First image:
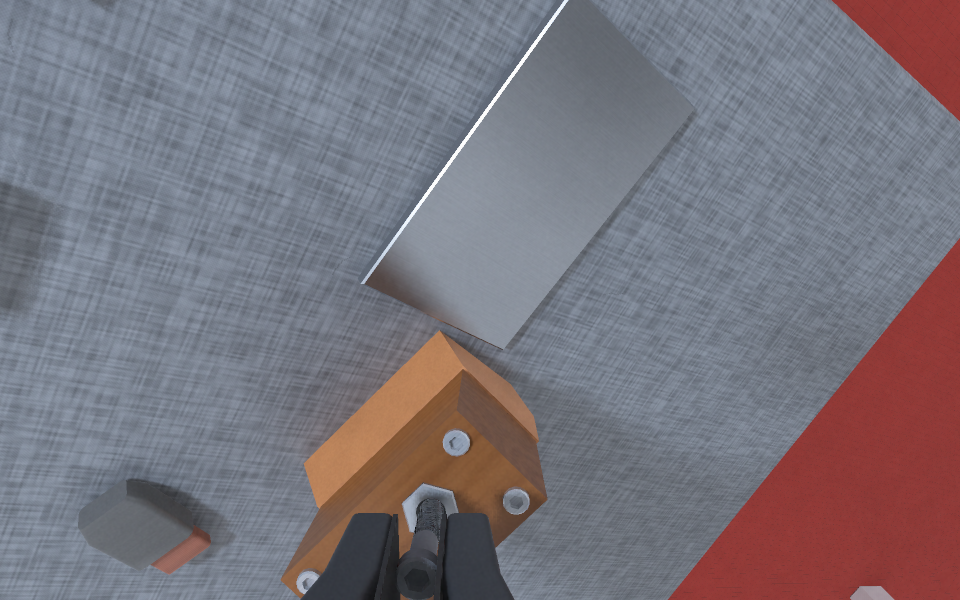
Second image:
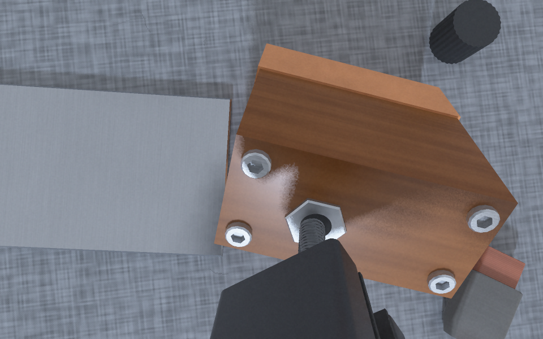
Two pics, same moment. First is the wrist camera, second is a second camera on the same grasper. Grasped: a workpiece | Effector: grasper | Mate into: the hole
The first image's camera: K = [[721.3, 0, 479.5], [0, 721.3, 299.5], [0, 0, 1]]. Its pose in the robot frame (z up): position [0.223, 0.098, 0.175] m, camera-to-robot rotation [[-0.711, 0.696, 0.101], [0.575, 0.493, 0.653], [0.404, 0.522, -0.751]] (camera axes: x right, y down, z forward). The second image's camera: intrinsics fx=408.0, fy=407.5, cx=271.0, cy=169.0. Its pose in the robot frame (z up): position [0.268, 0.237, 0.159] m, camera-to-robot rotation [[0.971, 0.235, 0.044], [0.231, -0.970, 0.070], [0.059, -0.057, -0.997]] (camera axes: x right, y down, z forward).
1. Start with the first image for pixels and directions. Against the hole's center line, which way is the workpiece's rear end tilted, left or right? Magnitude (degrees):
Left, 0.4 degrees

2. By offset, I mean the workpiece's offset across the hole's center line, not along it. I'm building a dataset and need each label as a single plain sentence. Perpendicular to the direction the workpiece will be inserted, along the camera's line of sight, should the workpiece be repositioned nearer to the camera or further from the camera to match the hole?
It should be repositioned further from the camera.

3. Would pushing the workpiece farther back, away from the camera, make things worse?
No
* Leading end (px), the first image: (431, 509)
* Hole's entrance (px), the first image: (430, 512)
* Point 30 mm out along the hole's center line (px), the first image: (419, 574)
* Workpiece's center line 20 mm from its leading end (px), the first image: (424, 547)
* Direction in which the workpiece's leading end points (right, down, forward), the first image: [0.02, -0.12, 0.99]
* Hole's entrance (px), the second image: (315, 226)
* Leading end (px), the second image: (312, 227)
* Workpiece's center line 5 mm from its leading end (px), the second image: (312, 242)
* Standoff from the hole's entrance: 0 mm
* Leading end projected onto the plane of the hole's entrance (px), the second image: (312, 226)
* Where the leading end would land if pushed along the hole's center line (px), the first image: (431, 509)

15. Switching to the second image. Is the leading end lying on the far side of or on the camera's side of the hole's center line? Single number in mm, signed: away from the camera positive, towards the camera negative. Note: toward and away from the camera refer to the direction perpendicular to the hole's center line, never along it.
0
